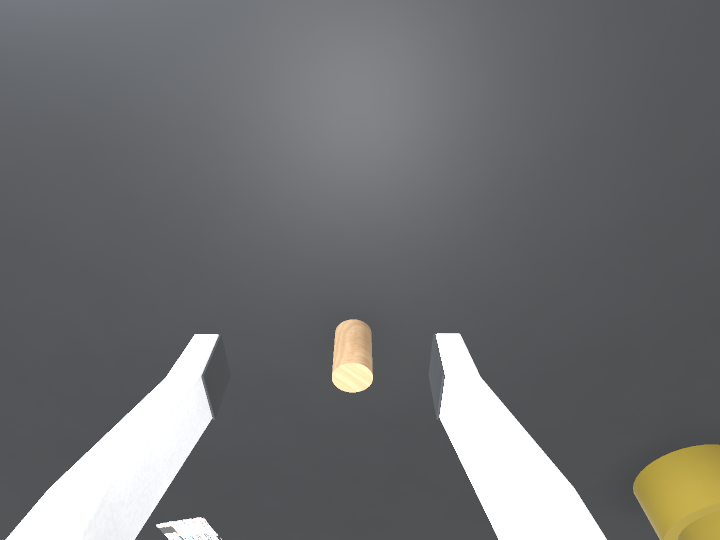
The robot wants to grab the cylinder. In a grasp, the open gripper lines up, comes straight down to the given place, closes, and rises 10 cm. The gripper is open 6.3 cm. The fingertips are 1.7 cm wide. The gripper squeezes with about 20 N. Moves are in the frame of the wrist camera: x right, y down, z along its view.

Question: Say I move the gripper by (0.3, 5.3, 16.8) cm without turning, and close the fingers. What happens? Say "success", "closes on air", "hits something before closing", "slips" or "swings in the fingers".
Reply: closes on air

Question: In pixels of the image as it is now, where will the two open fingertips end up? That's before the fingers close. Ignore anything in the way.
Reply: (306, 383) and (396, 383)

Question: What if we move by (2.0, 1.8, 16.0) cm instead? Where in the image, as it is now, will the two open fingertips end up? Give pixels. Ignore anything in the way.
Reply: (329, 334) and (421, 334)

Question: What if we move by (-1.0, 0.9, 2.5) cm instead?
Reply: (220, 365) and (392, 365)

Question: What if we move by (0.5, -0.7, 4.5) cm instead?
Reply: (271, 316) and (424, 315)

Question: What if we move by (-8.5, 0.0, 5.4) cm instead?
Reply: (70, 330) and (215, 330)

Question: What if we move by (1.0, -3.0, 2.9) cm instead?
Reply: (276, 261) and (444, 261)

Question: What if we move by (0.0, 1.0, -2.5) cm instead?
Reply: (194, 417) and (447, 416)

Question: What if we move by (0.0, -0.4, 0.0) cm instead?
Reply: (225, 343) and (429, 342)
